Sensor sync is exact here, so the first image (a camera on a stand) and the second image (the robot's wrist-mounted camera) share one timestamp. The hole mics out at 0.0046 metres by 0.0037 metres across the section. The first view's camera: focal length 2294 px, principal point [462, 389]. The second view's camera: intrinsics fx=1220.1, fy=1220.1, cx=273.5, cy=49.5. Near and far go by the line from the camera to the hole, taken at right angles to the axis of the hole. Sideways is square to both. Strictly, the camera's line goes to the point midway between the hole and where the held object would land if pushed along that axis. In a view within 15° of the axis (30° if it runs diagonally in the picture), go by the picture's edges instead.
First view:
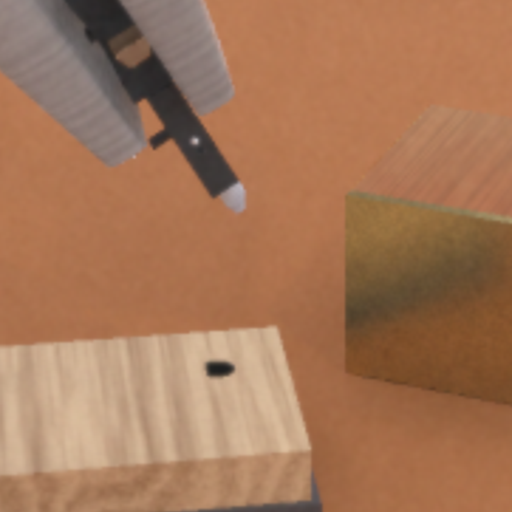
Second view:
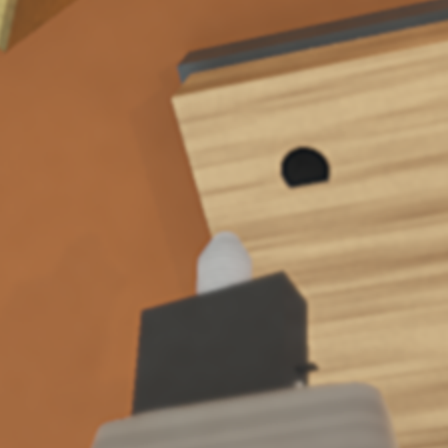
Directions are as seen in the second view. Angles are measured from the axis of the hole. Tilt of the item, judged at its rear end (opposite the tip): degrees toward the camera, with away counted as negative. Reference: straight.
-23°
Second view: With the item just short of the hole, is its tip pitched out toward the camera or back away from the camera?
Out toward the camera
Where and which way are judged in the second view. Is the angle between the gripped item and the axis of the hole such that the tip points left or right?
Left
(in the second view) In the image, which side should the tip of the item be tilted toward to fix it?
Right
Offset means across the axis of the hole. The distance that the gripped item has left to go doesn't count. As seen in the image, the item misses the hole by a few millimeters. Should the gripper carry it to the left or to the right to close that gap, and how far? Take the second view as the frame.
To the right, 3.8 mm
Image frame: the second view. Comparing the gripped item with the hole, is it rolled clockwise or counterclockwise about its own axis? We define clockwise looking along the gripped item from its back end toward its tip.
Counterclockwise
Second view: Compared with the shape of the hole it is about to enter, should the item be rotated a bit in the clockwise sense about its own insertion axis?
Yes
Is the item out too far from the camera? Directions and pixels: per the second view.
No
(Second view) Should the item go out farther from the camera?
Yes
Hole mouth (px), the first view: [217, 368]
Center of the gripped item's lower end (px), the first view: [239, 209]
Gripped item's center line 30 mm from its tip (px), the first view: [119, 27]
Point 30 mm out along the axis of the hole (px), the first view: [210, 166]
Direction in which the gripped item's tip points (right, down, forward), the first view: [0.44, 0.71, 0.55]
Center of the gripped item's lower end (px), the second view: [226, 239]
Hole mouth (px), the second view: [305, 170]
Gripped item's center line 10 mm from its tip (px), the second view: [222, 353]
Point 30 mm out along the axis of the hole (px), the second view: [244, 325]
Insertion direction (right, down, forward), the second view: [0.17, -0.27, 0.95]
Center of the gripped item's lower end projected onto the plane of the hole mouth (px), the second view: [275, 137]
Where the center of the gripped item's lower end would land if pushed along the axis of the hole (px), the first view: [243, 359]
